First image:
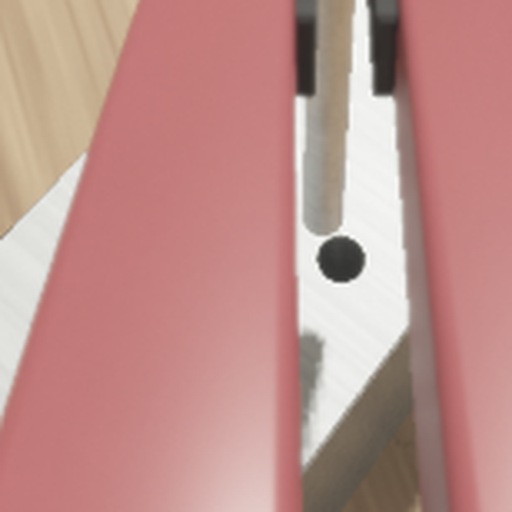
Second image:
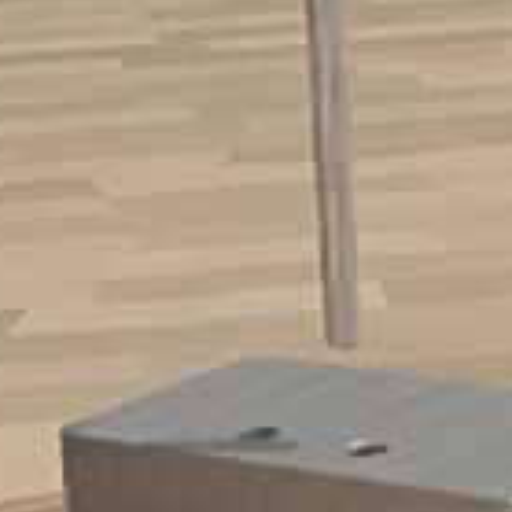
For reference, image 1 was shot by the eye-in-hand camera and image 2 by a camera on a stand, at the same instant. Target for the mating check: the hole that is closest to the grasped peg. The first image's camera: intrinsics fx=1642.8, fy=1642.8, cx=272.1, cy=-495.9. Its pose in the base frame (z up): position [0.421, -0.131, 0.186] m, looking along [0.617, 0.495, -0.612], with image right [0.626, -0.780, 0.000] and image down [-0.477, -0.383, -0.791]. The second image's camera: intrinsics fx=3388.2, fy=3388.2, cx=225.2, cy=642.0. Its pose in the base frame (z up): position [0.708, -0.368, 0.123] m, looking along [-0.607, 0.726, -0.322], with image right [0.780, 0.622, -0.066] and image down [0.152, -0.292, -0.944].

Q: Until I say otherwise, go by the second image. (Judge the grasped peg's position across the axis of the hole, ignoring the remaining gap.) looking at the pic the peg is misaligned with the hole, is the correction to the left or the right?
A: to the right
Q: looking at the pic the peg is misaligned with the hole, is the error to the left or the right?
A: to the left
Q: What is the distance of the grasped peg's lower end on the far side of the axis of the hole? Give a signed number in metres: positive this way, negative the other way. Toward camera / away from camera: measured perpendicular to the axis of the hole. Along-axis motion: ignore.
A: +0.0021
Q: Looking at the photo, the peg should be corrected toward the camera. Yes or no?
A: Yes
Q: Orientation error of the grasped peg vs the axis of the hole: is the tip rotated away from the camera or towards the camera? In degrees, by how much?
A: 0°
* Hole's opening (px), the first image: (341, 258)
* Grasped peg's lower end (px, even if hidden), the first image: (322, 219)
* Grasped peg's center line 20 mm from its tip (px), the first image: (327, 102)
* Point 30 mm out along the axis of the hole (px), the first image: (349, 91)
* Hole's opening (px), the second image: (367, 449)
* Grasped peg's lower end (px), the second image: (343, 347)
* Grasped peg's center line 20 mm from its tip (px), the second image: (333, 165)
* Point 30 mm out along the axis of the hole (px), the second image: (352, 178)
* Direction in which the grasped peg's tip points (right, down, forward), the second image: [0.07, 0.94, 0.33]
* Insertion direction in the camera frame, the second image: [0.07, 0.94, 0.32]
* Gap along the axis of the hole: 0.0112 m
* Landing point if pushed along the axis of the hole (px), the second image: (349, 445)
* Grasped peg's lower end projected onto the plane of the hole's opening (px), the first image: (320, 277)
